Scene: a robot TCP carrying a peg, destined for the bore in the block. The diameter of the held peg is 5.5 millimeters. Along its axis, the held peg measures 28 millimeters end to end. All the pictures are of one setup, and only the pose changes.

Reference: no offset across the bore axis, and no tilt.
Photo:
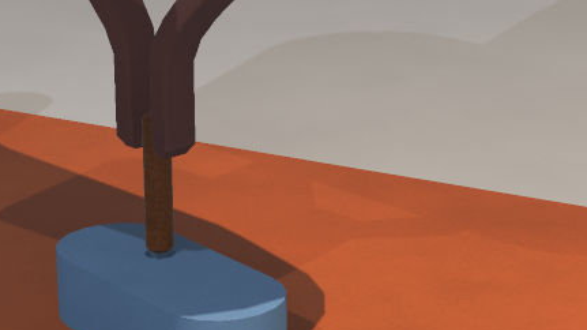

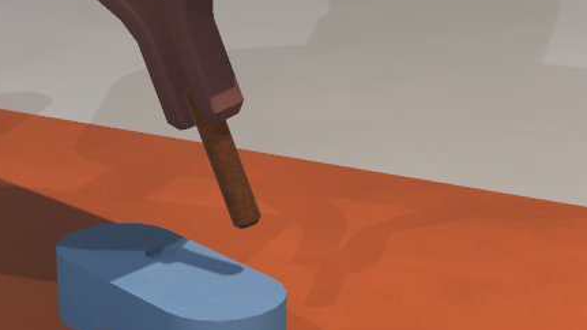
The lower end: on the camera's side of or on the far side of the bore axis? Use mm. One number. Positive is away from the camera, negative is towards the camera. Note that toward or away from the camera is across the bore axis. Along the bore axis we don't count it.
-14

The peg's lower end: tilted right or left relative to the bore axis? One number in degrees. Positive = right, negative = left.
19
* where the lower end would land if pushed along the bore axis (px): [249, 278]

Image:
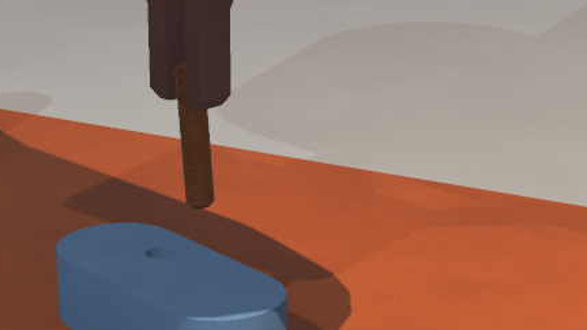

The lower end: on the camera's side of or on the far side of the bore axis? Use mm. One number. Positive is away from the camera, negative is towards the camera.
-5

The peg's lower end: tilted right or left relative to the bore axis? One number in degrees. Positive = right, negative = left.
3
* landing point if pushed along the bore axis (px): [201, 261]

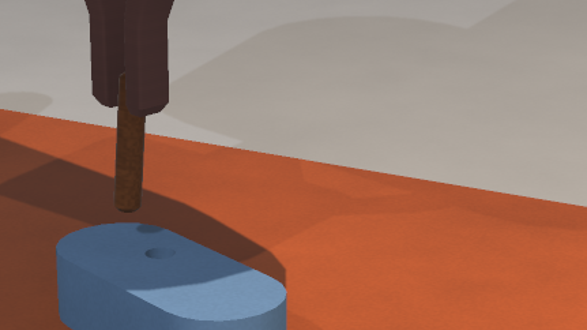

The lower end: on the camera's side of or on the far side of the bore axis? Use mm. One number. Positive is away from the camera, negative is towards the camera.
8

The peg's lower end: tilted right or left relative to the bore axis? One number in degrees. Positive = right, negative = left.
-4
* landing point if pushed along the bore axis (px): [128, 240]

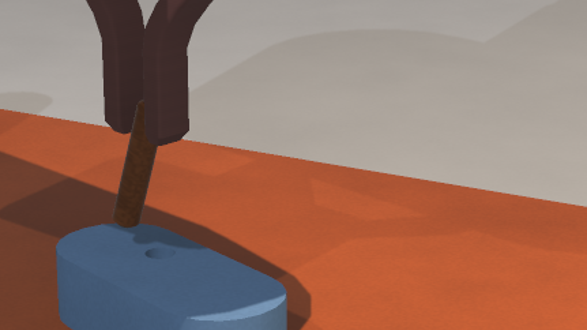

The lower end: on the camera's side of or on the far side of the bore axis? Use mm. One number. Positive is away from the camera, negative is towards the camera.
4

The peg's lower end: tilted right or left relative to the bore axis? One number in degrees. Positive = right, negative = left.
-12
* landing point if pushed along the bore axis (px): [126, 247]

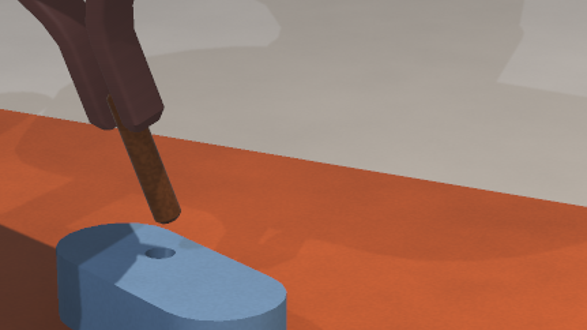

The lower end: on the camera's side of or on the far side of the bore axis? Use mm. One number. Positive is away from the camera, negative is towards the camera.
-3

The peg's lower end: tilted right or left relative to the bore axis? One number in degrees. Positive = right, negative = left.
19
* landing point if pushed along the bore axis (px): [170, 257]
